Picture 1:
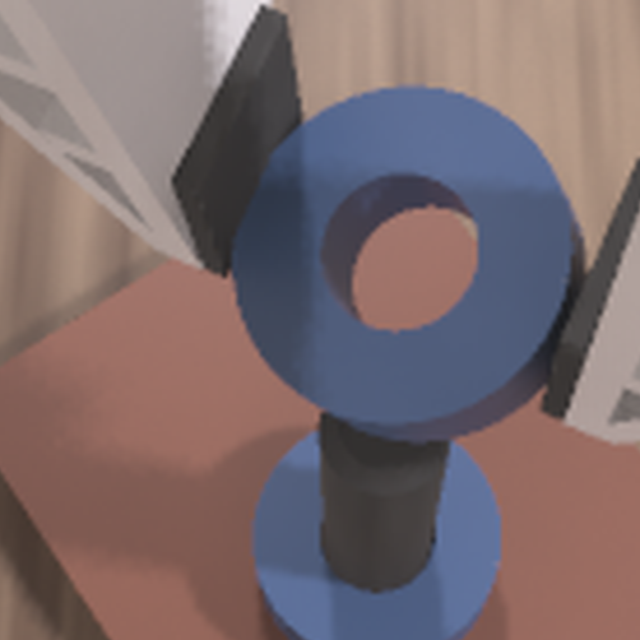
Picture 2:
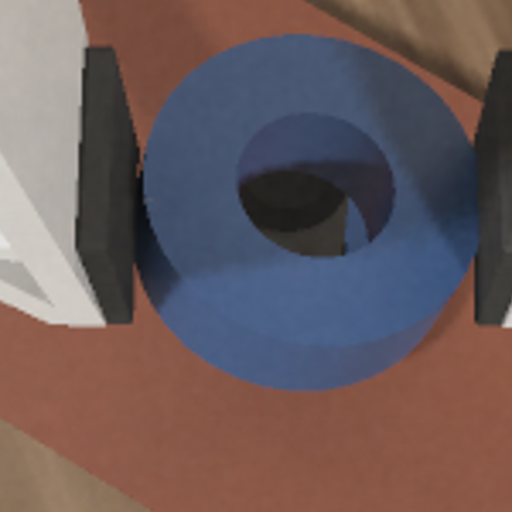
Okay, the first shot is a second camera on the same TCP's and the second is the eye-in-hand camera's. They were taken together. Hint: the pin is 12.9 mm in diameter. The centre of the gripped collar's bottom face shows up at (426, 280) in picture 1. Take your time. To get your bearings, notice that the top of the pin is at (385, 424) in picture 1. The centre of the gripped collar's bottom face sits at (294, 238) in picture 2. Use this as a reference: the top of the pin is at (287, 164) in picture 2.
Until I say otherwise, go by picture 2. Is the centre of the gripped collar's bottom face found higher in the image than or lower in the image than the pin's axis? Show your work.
Bottom at (294, 238), pin at (287, 164)
Gap along the axis ≈ 13.0 mm
Pushed straight on, it lands at (294, 265)
Its miss has a component of 101.1 px down in the image
Scale that way ≈ 9.93 px/mm
Offset = 101.1 / 9.93 = 10.2 mm
=> Lower
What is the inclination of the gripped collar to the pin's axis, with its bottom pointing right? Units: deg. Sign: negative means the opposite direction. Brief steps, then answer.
Bottom at (294, 238)
10 mm back along its center line: (314, 189)
If it were straight, that would be at (293, 214)
The difference has a component of 20.7 px right
At about 11.7 px/mm, that's 20.7 / 11.7 = 1.8 mm
Its rear end leans asin(1.8 / 10) = 10° that way, so its bottom points left
=> -10
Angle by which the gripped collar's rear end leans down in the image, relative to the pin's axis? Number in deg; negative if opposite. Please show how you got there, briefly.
Bottom at (294, 238)
10 mm back along its center line: (314, 189)
If it were straight, that would be at (293, 214)
The difference has a component of 26.1 px up in the image
At about 11.41 px/mm, that's 26.1 / 11.41 = 2.3 mm
Its rear end leans asin(2.3 / 10) = 13° that way, so its bottom points down in the image
=> -13
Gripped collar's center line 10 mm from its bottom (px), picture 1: (401, 254)
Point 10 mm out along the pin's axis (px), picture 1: (388, 391)
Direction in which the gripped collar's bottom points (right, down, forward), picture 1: [0.21, 0.25, 0.95]
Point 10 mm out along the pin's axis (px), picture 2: (286, 138)
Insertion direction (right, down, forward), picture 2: [-0.01, 0.21, 0.98]
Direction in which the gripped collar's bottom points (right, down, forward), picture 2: [-0.19, 0.43, 0.88]
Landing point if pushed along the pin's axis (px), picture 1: (420, 329)
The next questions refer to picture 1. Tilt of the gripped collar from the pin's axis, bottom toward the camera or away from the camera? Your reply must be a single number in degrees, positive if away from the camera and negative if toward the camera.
10
